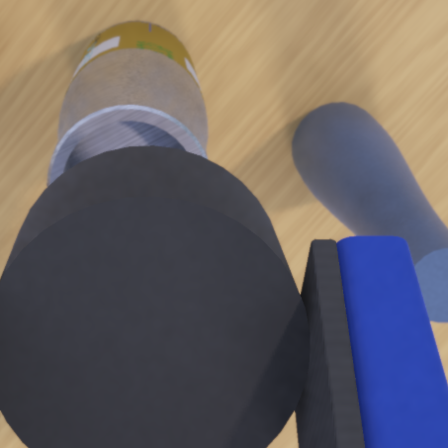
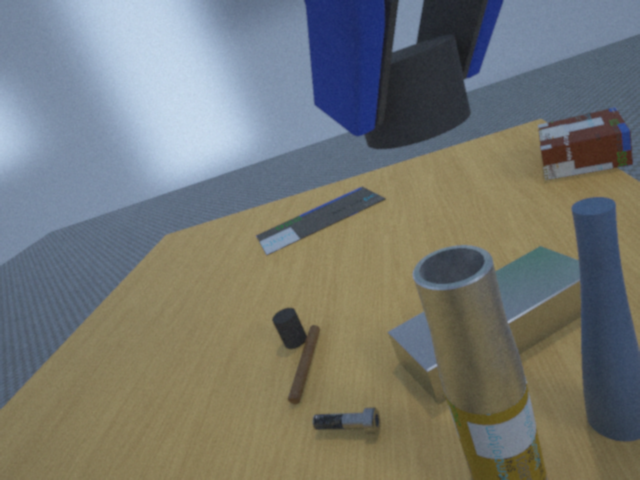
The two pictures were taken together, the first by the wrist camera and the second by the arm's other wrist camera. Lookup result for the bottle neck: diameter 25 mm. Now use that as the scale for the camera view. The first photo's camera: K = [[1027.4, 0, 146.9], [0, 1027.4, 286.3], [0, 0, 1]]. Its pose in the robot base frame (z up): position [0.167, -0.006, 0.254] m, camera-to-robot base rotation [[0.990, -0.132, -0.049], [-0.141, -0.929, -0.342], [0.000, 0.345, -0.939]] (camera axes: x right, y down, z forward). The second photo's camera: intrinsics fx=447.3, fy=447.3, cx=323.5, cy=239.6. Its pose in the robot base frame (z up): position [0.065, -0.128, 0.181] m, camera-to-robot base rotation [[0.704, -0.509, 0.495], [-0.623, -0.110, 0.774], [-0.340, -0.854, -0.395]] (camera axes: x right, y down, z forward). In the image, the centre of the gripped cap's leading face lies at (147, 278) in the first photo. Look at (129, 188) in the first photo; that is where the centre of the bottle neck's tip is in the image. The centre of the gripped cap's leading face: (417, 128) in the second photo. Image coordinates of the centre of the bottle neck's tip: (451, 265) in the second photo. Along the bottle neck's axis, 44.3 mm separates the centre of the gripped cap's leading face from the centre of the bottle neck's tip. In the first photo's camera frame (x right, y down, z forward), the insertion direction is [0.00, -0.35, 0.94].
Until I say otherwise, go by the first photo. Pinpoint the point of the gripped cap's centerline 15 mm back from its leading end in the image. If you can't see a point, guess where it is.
(147, 331)

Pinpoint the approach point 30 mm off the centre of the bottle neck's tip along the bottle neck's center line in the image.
(125, 251)

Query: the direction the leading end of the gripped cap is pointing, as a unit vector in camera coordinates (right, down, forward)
[0.00, -0.35, 0.94]

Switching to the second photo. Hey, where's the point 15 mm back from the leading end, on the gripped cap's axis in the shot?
(403, 75)

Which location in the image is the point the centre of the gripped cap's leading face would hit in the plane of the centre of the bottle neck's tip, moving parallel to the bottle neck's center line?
(452, 259)

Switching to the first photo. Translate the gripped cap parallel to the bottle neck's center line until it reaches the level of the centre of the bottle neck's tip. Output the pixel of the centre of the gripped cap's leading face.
(147, 178)

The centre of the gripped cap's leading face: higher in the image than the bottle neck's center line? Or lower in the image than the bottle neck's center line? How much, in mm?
1.6 mm higher

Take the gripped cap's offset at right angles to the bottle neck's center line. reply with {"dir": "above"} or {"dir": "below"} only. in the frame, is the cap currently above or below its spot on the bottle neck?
{"dir": "above"}

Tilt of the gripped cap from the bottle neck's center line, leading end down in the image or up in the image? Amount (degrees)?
0°

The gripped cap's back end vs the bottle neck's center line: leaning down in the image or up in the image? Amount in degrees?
0°
